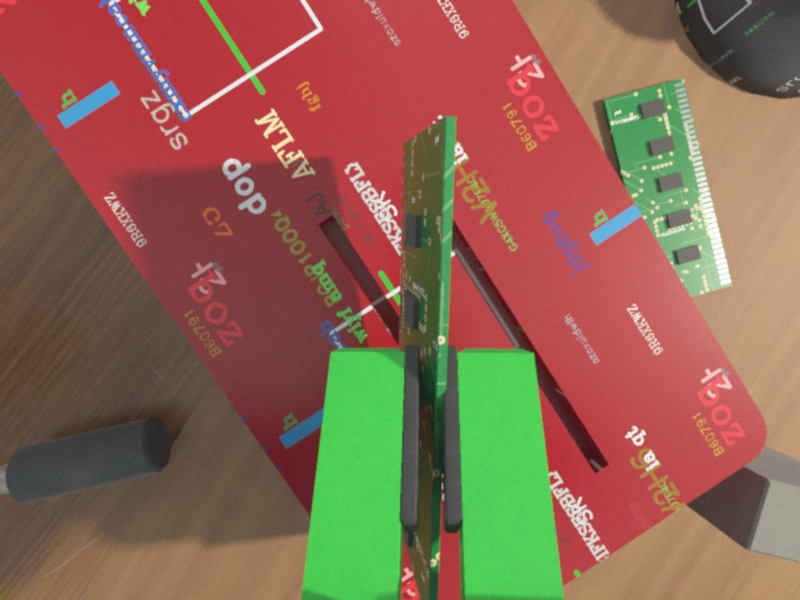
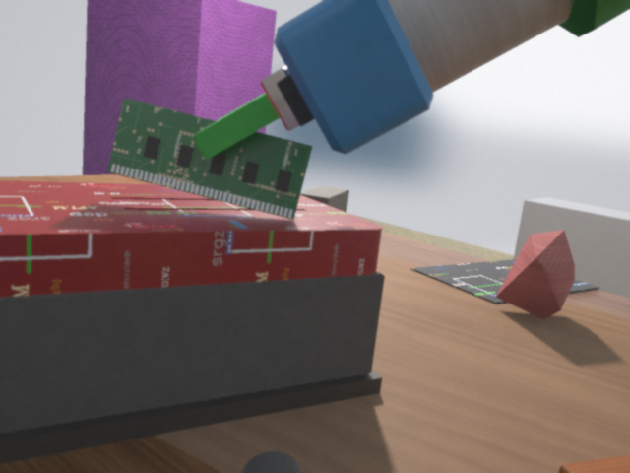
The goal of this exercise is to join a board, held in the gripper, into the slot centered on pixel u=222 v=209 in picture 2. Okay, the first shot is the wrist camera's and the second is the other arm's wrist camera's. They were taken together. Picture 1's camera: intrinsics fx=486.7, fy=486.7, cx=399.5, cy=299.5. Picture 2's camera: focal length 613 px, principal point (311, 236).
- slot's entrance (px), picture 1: (427, 374)
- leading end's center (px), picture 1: (402, 341)
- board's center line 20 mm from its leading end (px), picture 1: (423, 372)
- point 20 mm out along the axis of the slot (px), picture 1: (438, 396)
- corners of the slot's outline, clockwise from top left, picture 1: (317, 224), (332, 214), (530, 516), (516, 526)
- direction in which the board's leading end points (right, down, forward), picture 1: [-0.18, -0.19, 0.97]
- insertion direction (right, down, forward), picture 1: [-0.05, -0.05, 1.00]
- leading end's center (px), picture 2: (200, 195)
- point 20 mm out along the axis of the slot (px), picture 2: (226, 162)
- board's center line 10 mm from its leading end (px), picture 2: (206, 172)
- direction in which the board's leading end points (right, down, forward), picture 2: [-0.25, 0.97, 0.08]
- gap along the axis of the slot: 5.6 mm
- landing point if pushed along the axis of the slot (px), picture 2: (199, 209)
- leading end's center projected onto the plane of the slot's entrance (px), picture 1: (401, 337)
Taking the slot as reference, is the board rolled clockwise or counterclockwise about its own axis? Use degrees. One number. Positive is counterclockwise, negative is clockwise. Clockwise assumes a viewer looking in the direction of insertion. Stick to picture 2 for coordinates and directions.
-33
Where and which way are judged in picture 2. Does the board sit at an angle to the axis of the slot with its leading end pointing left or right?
left
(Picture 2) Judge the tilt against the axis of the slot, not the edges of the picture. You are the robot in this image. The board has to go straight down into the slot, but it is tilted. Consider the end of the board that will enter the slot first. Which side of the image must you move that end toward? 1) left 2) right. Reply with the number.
2
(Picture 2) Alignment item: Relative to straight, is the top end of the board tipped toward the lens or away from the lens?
The top end is tipped 6° away from the lens.
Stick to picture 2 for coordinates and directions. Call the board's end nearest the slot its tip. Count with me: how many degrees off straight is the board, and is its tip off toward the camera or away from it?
6 degrees, toward the camera.
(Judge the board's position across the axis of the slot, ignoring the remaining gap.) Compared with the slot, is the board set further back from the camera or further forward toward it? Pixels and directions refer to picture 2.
Further forward
